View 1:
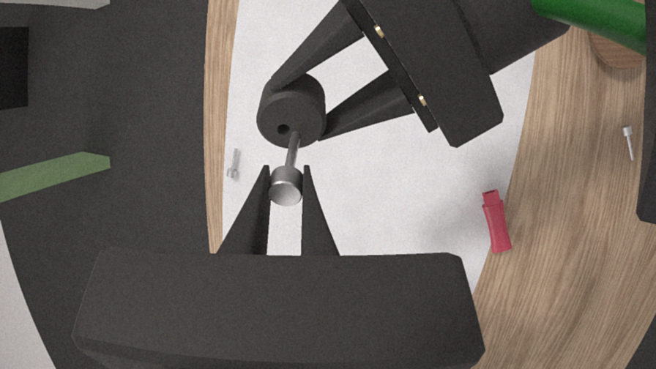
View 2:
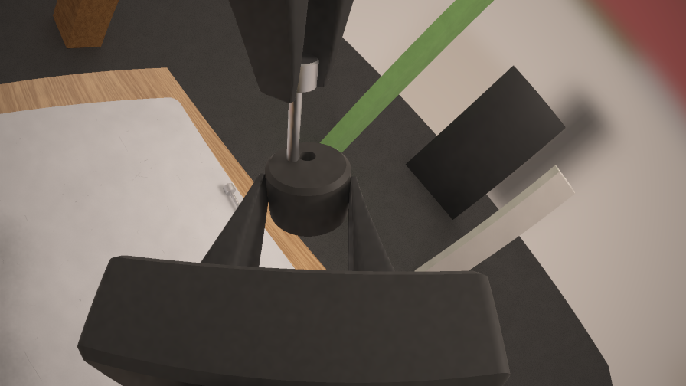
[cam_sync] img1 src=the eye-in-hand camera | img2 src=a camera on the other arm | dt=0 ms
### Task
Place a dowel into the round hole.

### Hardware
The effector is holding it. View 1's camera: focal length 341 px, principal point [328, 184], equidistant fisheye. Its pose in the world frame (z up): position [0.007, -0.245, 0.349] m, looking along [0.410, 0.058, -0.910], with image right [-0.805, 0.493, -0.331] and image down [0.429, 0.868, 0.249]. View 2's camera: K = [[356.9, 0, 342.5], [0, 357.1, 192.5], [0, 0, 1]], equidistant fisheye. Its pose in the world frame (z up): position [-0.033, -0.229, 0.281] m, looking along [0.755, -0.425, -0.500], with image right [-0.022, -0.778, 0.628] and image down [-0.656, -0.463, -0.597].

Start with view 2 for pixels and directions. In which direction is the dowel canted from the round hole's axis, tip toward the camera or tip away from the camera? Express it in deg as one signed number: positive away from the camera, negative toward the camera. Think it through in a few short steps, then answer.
If it were straight, the dowel would be seen about 54° from end-on
It's seen about 56° from end-on
Its rear end leans 56 - 54 = 2° away from the camera, so its tip points toward the camera
Answer: -2
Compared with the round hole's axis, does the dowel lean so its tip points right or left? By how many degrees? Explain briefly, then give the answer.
Tip at [292, 159]
20 mm back along its center line: [294, 108]
If it were straight, that would be at [290, 109]
The difference has a component of 4.8 px right
At about 3.1 px/mm, that's 4.8 / 3.1 = 1.5 mm
Its rear end leans asin(1.5 / 20) = 4° that way, so its tip points left
Answer: 4° left
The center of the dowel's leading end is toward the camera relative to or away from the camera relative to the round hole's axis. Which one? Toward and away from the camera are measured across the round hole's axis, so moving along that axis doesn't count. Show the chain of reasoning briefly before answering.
View 2: tip at [292, 159], round hole at [307, 156]
View 1: tip at [296, 134], round hole at [283, 129]
Let g be the gap along the axis, d the offset away from view 2's camera, and s the offset to the right in view 2
s ≈ -5.5 mm
In view 2 it looks -1.1 mm out along the axis: 0.82 g + 0.58 d + 0.02 s = -1.1
In view 1 it looks 5.7 mm across the axis (right is positive): -0.62 d - 0.79 s = 5.7
Solving: g = 0.3 mm, d = -2.2 mm
Answer: toward
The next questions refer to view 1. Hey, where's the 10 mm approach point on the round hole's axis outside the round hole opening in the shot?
[281, 144]
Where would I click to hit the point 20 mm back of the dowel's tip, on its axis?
[290, 163]
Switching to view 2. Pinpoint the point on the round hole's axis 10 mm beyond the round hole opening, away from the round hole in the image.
[307, 132]
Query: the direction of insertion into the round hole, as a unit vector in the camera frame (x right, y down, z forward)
[-0.04, 0.75, 0.66]
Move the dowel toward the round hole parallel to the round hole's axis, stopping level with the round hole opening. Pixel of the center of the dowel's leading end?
[292, 160]
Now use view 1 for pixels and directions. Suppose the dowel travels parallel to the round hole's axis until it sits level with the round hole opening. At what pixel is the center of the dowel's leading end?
[296, 134]
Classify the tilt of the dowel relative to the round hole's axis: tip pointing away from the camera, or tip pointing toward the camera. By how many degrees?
2° away
